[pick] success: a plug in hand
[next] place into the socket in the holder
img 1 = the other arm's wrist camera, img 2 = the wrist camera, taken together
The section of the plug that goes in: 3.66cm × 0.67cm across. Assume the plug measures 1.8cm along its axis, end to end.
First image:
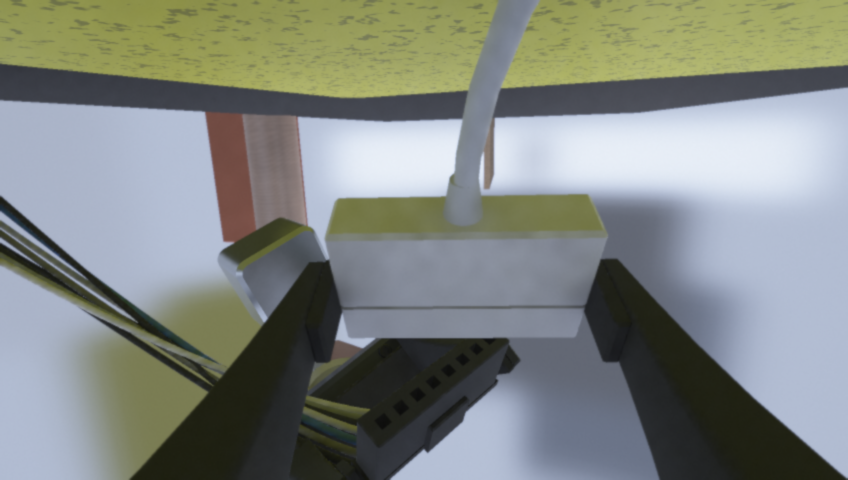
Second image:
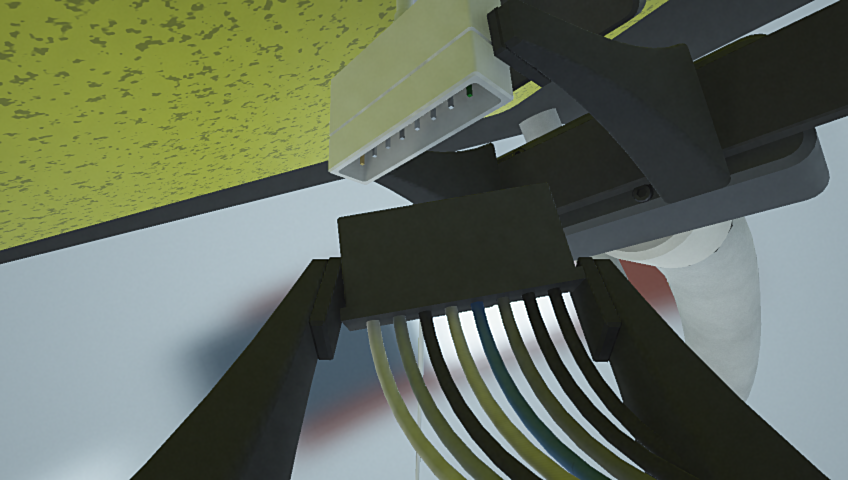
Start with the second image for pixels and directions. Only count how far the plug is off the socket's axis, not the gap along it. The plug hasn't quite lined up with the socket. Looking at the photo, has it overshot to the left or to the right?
It has overshot to the right.

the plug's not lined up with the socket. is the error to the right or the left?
to the right

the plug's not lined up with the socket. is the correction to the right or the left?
to the left

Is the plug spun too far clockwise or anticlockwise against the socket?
clockwise

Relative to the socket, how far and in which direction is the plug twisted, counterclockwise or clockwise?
It's twisted 44° clockwise.

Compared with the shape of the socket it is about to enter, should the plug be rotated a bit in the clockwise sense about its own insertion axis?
No

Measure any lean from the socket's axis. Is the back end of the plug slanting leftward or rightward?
It slants rightward.

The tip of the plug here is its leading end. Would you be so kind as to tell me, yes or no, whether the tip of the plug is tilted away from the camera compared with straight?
Yes
